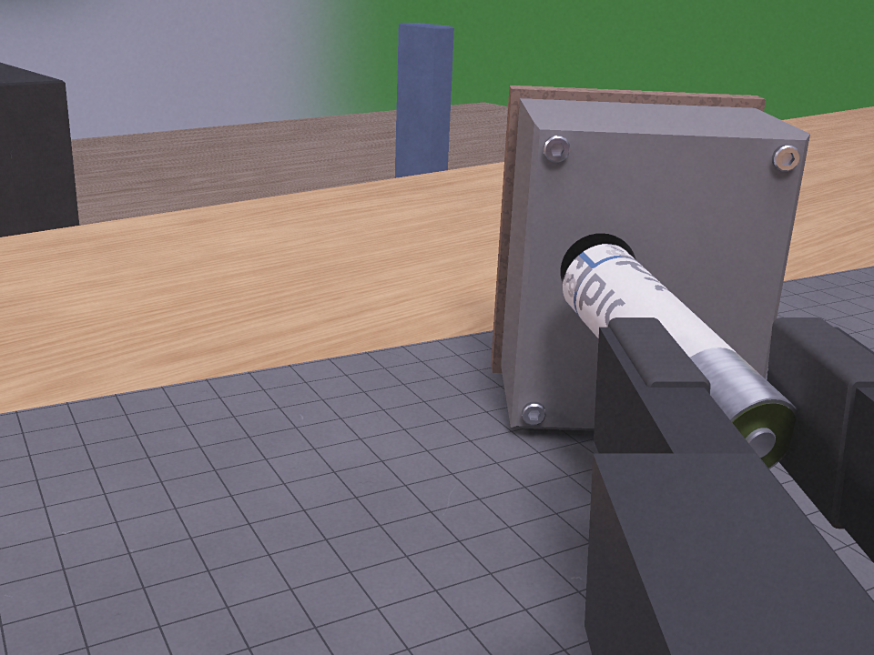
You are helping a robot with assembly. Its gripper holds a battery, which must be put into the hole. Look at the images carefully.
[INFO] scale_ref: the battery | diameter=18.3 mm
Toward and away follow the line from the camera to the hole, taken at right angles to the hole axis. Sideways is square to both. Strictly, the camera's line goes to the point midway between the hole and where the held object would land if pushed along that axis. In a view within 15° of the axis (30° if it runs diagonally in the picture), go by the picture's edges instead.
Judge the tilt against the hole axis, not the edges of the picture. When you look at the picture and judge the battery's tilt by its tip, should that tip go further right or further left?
The tip should go further right.

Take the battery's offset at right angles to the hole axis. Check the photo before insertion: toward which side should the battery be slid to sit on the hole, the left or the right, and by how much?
The right, 1 mm

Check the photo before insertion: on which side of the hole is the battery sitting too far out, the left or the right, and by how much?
The left, 1 mm

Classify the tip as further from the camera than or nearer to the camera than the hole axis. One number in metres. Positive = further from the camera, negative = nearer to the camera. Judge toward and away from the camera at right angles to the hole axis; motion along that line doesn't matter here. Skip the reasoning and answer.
-0.002

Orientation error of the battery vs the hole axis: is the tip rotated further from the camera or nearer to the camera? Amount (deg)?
17° nearer

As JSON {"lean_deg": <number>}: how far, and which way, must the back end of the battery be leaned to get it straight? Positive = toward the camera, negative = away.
{"lean_deg": 17}

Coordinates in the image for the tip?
(597, 278)

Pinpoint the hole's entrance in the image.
(598, 270)

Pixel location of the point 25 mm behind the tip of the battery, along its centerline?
(649, 331)

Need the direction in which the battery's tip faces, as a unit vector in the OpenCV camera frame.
[-0.30, -0.49, 0.82]

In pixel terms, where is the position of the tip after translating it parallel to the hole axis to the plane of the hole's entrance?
(591, 266)

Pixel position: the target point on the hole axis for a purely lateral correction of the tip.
(604, 282)
